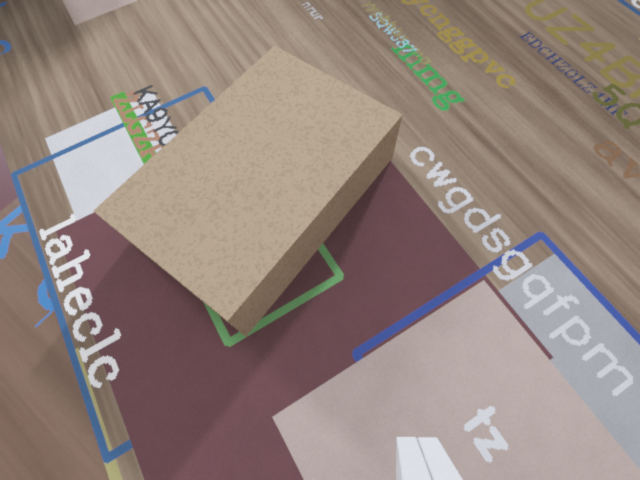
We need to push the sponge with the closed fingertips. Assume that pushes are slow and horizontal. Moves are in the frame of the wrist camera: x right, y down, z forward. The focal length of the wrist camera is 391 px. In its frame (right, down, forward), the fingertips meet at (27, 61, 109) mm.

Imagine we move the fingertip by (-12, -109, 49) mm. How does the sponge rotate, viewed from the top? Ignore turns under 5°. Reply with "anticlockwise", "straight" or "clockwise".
anticlockwise

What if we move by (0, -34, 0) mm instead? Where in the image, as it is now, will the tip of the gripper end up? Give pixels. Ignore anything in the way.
(416, 336)

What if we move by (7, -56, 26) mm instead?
(418, 255)

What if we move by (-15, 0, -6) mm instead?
(367, 470)
